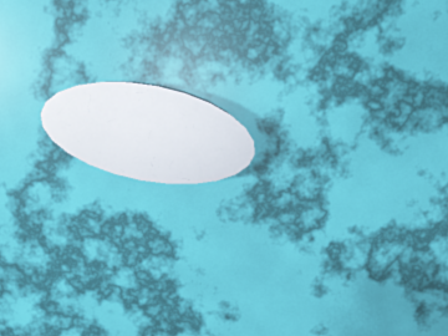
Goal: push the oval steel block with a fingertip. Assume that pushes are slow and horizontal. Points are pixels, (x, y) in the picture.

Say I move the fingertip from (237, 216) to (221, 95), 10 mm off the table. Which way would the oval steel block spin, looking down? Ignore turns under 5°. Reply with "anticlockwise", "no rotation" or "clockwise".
anticlockwise

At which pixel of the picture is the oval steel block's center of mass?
(150, 131)

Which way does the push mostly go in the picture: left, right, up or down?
up
